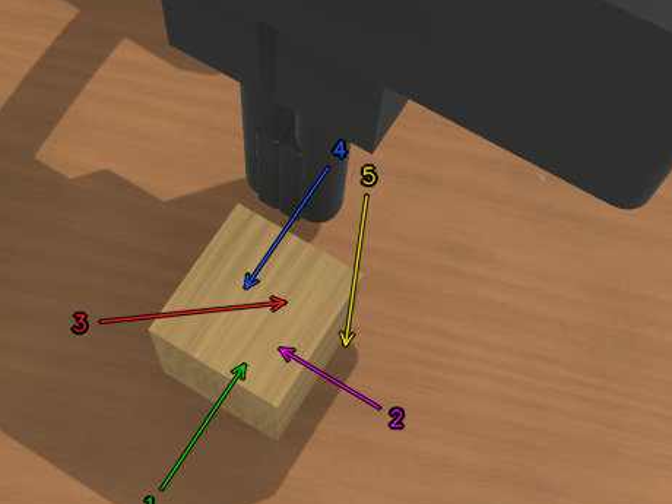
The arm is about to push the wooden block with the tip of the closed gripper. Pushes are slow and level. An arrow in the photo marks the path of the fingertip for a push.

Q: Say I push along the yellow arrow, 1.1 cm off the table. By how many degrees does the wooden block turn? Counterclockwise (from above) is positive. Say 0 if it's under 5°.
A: -35

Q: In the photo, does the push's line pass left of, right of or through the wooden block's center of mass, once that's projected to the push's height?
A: Right of it

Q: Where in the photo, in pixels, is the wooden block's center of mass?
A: (258, 325)

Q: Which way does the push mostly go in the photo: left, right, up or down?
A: down

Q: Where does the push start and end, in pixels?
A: From (366, 195) to (345, 345)
